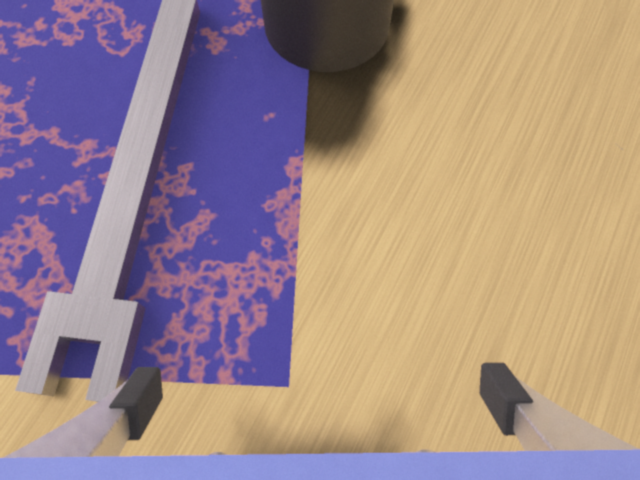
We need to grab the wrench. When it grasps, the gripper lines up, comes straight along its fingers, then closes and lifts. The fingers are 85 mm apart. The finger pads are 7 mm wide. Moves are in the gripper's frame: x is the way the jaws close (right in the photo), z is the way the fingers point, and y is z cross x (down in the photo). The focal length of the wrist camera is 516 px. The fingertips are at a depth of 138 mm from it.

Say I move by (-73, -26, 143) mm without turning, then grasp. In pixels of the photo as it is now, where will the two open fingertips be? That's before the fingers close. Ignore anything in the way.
(98, 203) and (260, 201)

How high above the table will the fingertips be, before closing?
5 mm

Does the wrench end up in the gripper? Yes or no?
Yes
